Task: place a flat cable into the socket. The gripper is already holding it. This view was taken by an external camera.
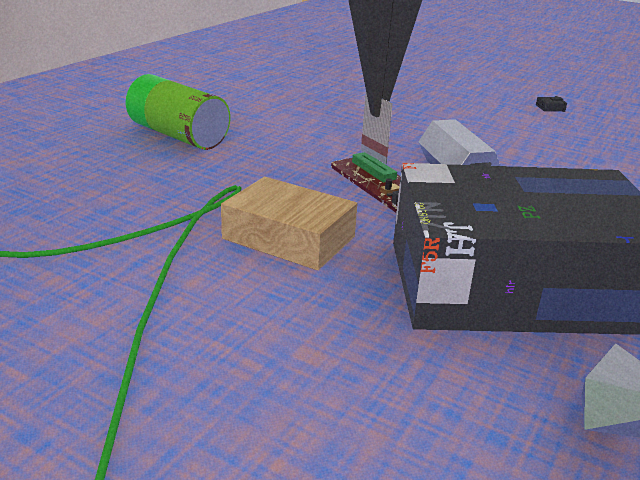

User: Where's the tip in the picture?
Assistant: (373, 156)
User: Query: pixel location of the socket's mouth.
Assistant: (374, 162)
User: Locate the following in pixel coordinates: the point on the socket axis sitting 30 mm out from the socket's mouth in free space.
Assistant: (379, 112)
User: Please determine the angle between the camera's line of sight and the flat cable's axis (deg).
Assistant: 68 deg
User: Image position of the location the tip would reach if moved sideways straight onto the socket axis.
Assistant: (374, 157)
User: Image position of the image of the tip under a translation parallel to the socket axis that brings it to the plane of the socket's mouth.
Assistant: (373, 161)
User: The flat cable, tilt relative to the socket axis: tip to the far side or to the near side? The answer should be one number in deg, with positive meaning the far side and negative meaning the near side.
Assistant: 0
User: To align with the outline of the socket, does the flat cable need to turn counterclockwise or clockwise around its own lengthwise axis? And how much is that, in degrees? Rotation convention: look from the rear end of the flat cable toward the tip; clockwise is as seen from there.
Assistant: Clockwise, 3 deg
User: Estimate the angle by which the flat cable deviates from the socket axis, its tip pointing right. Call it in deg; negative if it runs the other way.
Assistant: 0
